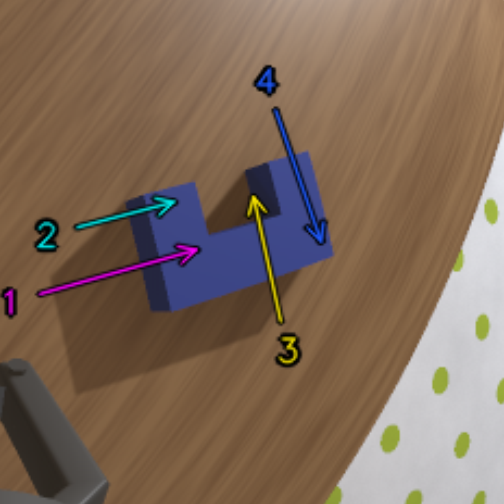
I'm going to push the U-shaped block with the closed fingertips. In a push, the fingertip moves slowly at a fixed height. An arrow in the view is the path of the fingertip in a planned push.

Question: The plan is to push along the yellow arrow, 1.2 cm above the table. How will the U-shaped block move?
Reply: It slides, and turns counterclockwise by about 25° (seen from above).
